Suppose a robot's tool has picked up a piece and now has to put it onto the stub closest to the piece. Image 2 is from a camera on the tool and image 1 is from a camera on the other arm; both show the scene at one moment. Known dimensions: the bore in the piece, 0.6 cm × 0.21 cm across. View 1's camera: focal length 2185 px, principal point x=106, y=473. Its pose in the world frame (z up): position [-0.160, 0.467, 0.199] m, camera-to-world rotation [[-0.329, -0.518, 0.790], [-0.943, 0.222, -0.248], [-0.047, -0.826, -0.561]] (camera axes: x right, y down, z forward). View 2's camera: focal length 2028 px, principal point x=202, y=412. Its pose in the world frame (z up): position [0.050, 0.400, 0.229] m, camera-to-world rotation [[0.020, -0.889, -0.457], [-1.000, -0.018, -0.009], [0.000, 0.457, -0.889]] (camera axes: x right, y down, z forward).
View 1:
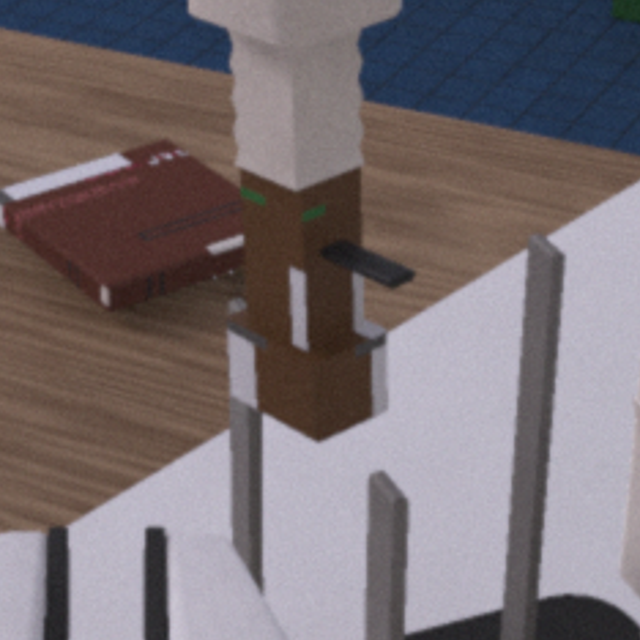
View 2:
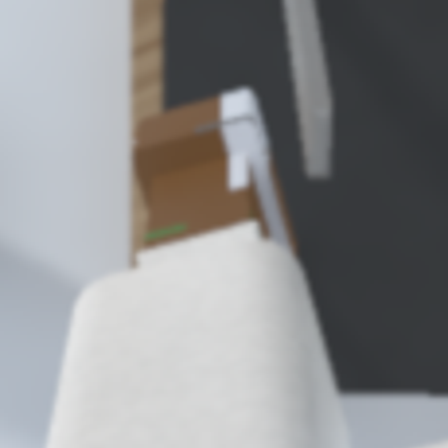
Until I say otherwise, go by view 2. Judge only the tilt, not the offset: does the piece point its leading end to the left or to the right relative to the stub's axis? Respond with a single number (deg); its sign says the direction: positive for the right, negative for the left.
0

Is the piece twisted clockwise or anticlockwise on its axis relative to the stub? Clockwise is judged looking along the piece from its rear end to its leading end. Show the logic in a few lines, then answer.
Across its leading end, its midline runs from x=159, y=200 to x=274, y=169
Matched to the stub, that would run from x=156, y=183 to x=276, y=186
So it's rolled about 17° anticlockwise
So: Anticlockwise

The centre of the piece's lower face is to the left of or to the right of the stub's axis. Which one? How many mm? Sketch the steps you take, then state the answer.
Leading end at x=216, y=185, stub at x=320, y=144
Gap along the axis ≈ 10.8 mm
Pushed straight on, it lands at x=215, y=135
Its miss has a component of 103.0 px to the left
Scale that way ≈ 12.85 px/mm
Offset = 103.0 / 12.85 = 8.0 mm
So: Left, 8.0 mm

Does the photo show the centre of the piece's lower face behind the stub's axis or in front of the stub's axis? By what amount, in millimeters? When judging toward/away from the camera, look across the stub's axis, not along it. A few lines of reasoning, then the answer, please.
View 2: leading end at x=216, y=185, stub at x=320, y=144
View 1: leading end at x=308, y=404, stub at x=388, y=483
Let g be the gap along the axis, d the offset away from view 2's camera, and s the offset to the right in view 2
s ≈ -8.0 mm
In view 2 it looks 1.7 mm out along the axis: 0.34 g + 0.94 d + 0.07 s = 1.7
In view 1 it looks 7.1 mm out along the axis: 0.82 g - 0.48 d + 0.31 s = 7.1
Solving: g = 10.8 mm, d = -1.5 mm
So: In front, 1.5 mm

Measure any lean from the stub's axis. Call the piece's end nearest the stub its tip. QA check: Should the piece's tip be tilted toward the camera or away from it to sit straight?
The tip should be tilted 4° toward the camera.

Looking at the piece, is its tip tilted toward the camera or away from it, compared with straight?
away
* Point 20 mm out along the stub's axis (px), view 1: x=394, y=302
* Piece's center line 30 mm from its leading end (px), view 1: x=296, y=97
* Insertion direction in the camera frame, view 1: [0.05, 0.83, 0.56]
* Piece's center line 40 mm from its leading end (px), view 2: x=212, y=398
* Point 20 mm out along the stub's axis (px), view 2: x=334, y=243
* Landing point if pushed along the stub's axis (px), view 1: x=308, y=499
